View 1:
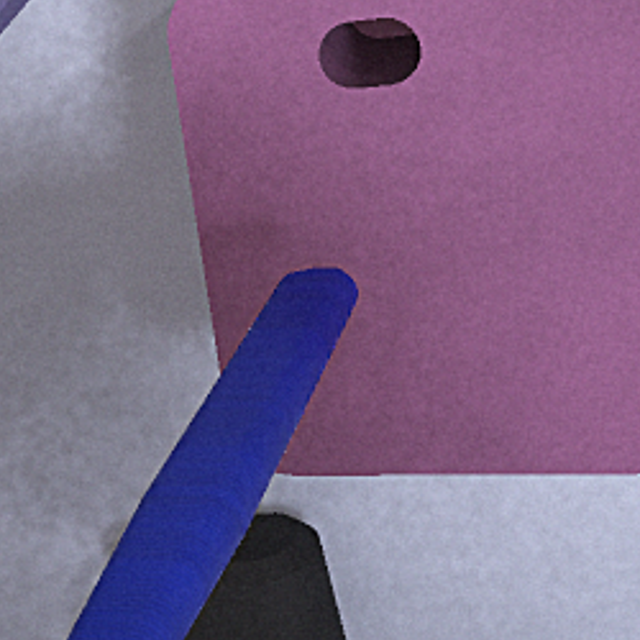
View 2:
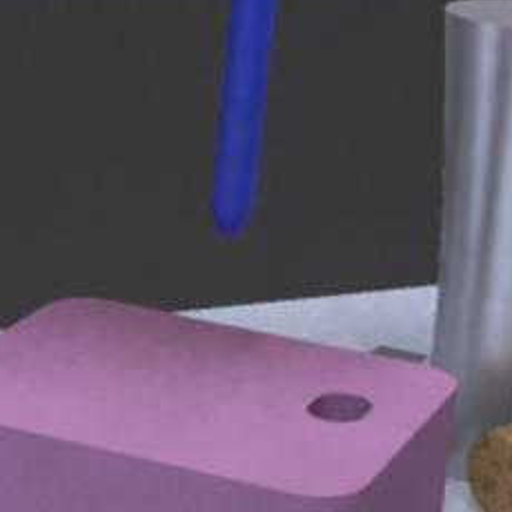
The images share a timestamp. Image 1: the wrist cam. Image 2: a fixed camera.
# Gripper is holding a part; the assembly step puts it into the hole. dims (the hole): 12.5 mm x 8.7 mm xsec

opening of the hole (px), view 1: (369, 53)
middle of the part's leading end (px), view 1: (324, 280)
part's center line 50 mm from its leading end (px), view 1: (212, 481)
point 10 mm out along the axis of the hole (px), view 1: (361, 69)
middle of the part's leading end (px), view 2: (229, 229)
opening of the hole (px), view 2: (339, 407)
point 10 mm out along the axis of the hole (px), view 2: (345, 345)
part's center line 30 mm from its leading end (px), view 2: (249, 36)
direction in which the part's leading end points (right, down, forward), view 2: [-0.07, 0.97, 0.25]
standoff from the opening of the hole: 23 mm
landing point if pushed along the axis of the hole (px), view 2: (219, 367)
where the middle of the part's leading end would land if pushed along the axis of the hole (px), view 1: (346, 221)

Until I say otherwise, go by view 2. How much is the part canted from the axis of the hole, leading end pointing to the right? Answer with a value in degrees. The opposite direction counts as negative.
-1

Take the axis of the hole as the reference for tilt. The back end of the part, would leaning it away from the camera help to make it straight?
No

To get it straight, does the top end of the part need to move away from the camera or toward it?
Toward

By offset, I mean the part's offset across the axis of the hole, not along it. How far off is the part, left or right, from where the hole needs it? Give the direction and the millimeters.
19 mm left

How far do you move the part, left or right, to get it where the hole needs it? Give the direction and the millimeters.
19 mm right

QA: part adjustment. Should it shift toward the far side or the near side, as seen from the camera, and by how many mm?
Near side, 12 mm
